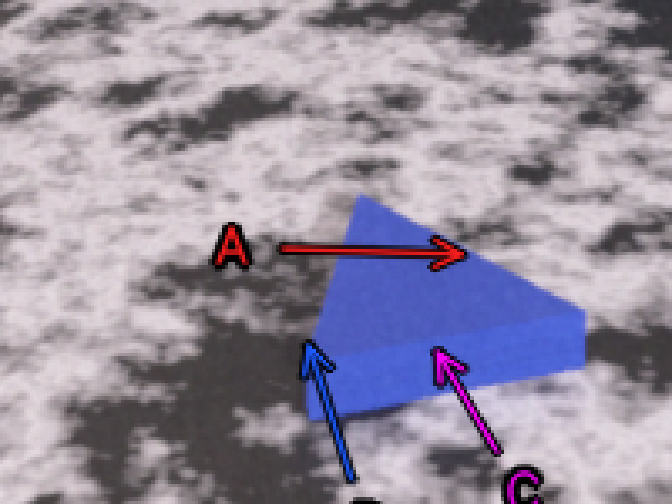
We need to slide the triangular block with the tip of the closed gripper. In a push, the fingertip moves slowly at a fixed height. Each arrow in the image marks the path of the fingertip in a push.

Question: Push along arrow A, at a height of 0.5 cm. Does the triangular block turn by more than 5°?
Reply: Yes.
